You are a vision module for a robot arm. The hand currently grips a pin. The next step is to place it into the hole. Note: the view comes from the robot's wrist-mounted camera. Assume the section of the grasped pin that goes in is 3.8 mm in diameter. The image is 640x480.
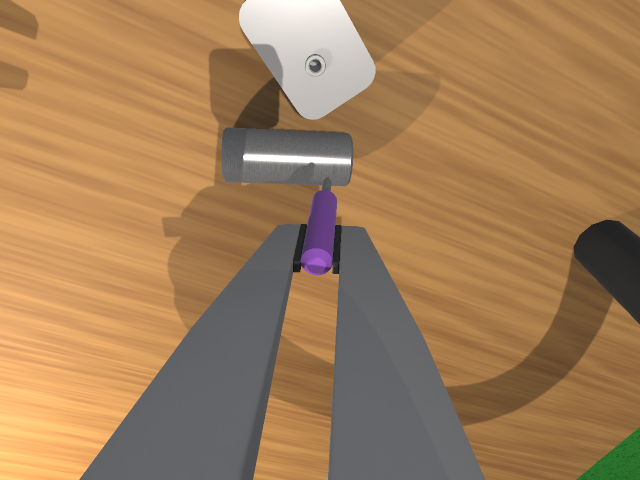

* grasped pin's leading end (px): [327, 177]
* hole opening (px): [315, 66]
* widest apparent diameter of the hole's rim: 12 px
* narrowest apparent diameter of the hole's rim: 12 px
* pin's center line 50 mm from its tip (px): [320, 232]
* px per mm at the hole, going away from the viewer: 2.1
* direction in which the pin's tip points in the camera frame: [0.07, -0.50, 0.86]

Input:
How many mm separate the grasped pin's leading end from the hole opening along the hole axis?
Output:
Hard to tell when looking along the axis: probably 46 to 72 mm. A look from the side would help.
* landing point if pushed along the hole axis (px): [317, 134]

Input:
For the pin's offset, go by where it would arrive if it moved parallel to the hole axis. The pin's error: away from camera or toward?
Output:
Away from the camera.

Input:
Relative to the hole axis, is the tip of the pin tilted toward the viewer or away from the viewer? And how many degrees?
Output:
away, 4 deg

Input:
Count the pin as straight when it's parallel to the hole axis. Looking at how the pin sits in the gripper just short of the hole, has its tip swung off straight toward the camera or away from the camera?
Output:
Its tip has swung 4° away from the camera.

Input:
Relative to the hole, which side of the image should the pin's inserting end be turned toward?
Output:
Left

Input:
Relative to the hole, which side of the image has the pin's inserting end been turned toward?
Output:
Right
